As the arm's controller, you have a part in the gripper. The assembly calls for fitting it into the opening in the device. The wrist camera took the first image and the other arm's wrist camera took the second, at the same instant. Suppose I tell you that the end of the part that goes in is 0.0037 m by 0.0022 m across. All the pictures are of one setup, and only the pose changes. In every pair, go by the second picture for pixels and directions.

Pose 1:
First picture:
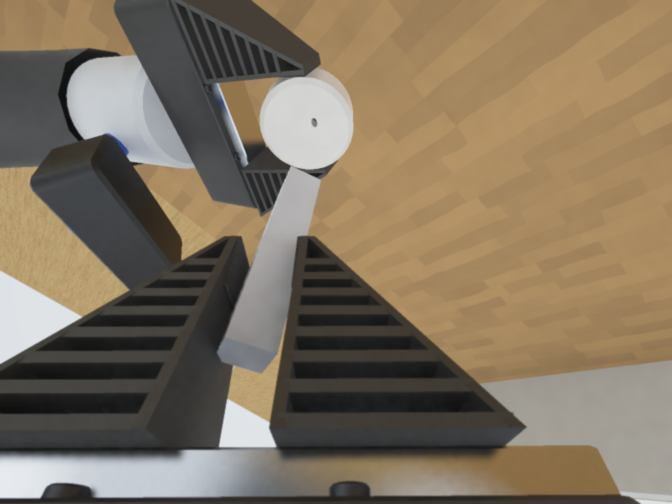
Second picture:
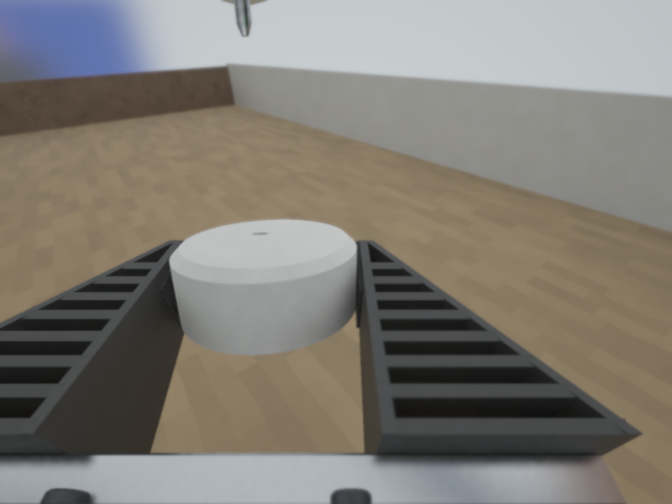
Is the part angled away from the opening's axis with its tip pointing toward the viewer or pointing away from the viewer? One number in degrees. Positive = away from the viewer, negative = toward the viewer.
4

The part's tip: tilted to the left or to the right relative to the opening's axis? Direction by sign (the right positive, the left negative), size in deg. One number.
1

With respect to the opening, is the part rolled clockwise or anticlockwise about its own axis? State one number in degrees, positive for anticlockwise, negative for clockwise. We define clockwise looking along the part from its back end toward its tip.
-37

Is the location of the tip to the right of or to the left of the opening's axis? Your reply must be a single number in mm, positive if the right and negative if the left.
0.6
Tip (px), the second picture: (245, 36)
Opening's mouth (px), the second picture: (260, 233)
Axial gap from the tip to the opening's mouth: 39.4 mm

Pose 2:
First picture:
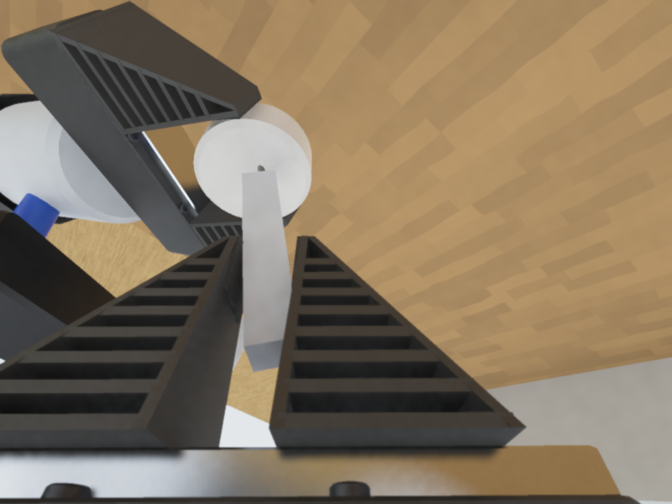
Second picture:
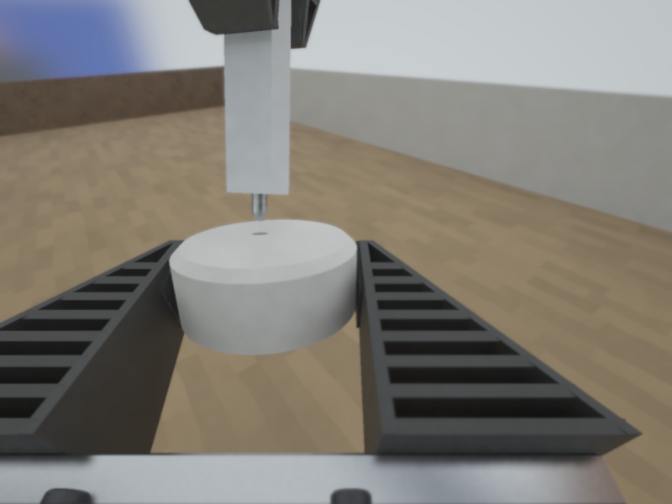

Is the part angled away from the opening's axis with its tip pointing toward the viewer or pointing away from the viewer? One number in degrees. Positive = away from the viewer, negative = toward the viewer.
-8

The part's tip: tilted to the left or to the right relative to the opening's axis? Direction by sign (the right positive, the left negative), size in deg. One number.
-5

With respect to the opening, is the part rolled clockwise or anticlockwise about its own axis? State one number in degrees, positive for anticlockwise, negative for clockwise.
-15

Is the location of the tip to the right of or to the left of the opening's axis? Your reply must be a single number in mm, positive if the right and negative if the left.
0.1
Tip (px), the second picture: (259, 220)
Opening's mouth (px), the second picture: (260, 233)
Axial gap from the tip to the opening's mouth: 3.0 mm

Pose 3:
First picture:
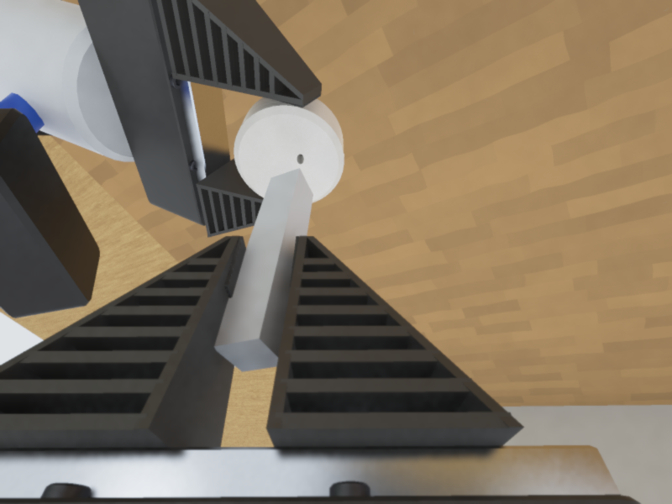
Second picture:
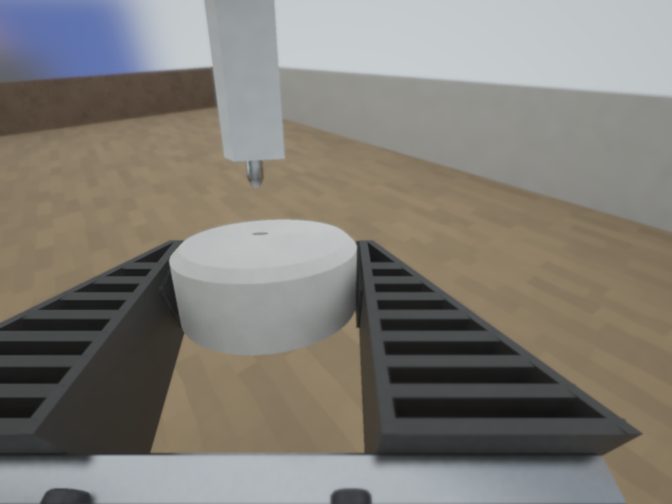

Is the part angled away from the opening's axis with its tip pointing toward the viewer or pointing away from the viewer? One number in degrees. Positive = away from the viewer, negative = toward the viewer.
3

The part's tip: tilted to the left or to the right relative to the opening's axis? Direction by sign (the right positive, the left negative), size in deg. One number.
0

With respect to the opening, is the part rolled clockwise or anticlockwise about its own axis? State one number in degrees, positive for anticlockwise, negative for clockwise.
26

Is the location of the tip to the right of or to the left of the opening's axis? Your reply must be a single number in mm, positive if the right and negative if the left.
0.2
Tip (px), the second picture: (256, 187)
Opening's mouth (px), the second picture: (260, 233)
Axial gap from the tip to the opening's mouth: 10.9 mm

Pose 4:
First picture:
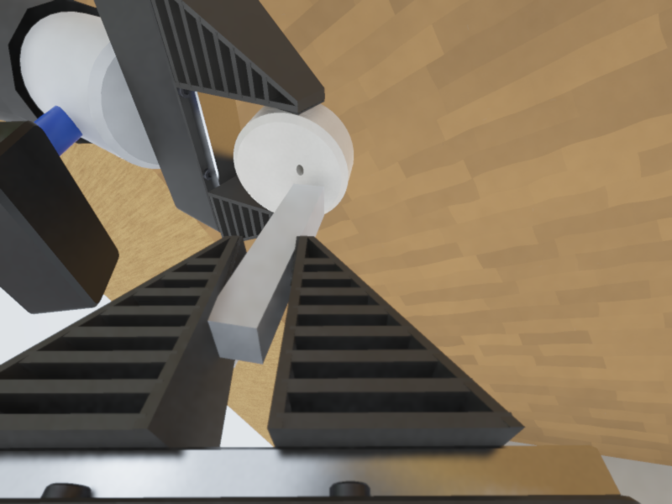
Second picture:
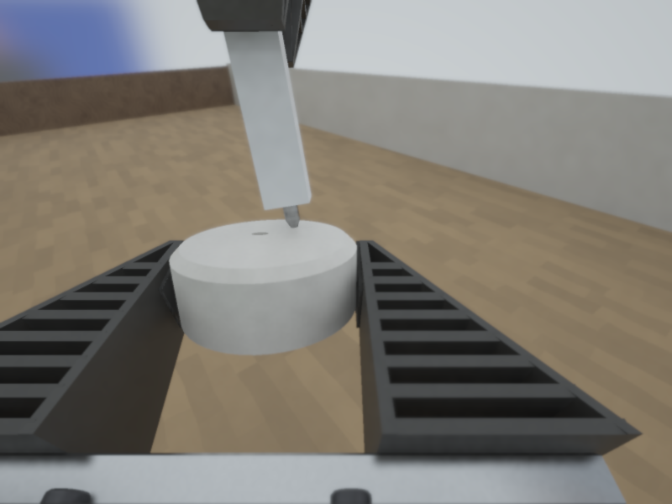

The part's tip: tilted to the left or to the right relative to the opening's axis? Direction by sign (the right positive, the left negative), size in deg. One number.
8

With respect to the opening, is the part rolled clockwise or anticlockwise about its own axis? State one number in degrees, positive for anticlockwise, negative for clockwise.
0

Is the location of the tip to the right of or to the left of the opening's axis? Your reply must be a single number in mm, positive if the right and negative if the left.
8.2
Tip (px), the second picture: (294, 227)
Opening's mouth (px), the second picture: (260, 233)
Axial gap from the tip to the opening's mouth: 0.3 mm
